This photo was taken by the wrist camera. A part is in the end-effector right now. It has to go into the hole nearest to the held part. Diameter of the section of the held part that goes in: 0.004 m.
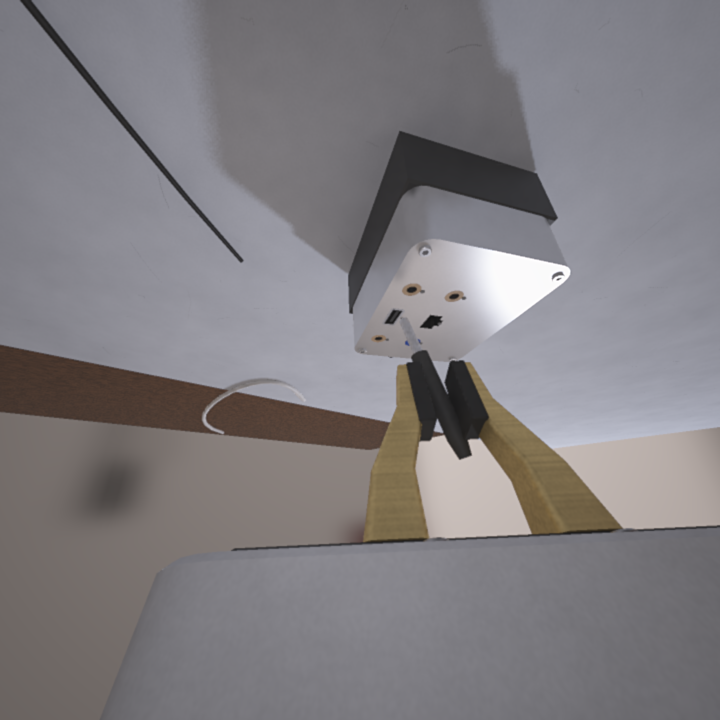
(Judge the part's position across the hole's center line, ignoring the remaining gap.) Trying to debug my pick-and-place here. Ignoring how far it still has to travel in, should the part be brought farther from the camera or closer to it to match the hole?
Closer

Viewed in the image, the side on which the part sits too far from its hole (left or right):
Left

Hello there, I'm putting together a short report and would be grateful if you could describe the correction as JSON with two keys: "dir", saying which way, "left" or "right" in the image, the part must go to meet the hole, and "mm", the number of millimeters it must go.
{"dir": "right", "mm": 5}

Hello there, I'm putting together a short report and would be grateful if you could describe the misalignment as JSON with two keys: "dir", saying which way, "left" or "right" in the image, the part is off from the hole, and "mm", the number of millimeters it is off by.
{"dir": "left", "mm": 5}

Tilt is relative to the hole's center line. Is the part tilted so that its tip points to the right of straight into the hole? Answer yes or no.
no

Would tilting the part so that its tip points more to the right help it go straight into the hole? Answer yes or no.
yes
